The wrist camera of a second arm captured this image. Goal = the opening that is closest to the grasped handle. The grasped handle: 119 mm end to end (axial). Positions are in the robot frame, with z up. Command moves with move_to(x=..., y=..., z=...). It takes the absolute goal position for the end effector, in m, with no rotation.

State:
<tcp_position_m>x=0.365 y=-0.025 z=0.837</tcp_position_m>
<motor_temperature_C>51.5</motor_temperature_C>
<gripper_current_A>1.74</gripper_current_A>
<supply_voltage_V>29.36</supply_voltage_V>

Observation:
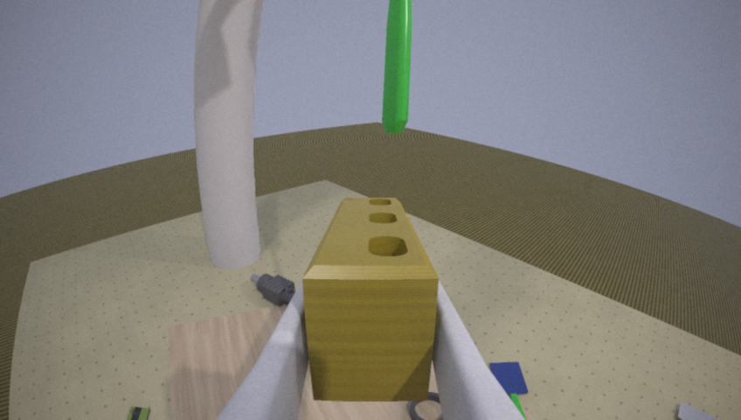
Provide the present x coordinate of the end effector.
0.365
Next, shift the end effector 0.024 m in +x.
move_to(x=0.389, y=-0.025, z=0.837)
